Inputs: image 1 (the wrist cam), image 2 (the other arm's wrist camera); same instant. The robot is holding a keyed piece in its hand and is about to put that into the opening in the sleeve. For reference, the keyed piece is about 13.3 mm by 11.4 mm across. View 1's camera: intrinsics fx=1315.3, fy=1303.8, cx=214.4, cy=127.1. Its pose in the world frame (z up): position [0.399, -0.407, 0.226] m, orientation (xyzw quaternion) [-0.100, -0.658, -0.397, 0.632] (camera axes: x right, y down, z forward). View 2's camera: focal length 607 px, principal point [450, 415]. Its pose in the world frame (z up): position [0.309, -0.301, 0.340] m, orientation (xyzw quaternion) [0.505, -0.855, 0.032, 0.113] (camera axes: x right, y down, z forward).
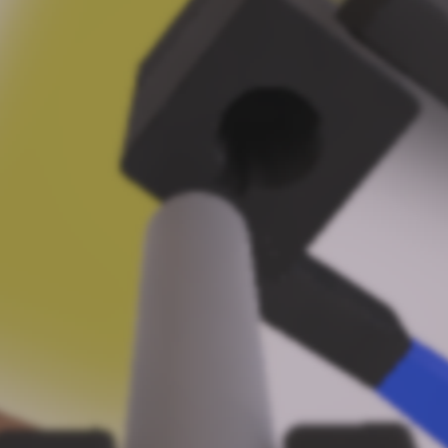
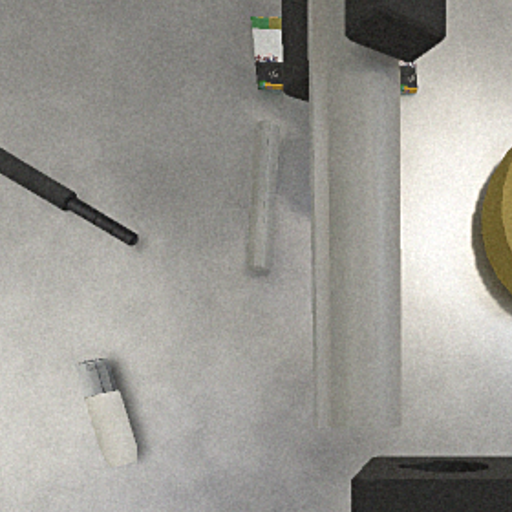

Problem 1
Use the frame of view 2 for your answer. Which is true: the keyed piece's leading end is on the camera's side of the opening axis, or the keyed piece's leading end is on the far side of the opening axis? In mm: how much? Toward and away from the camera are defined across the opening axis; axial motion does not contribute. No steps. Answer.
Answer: 1 mm to the far side

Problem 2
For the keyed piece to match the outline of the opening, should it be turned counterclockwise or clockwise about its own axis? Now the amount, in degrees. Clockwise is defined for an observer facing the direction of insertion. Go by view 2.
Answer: 24 degrees clockwise

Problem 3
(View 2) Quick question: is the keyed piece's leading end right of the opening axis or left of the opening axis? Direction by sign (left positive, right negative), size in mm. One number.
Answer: 13

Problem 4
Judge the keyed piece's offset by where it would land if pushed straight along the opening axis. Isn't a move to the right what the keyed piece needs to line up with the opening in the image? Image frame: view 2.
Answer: Yes

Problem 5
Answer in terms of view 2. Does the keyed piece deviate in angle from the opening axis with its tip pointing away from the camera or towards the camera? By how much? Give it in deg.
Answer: 0 degrees
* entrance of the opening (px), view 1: [269, 138]
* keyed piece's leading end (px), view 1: [196, 242]
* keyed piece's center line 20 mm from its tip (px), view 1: [197, 310]
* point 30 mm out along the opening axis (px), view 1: [289, 220]
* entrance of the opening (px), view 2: [450, 466]
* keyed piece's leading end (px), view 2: [364, 425]
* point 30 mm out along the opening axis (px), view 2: [450, 269]
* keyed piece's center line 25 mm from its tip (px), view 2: [363, 262]
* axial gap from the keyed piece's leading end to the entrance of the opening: 6 mm
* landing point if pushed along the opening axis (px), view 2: [365, 465]
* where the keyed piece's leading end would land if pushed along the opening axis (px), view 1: [195, 224]
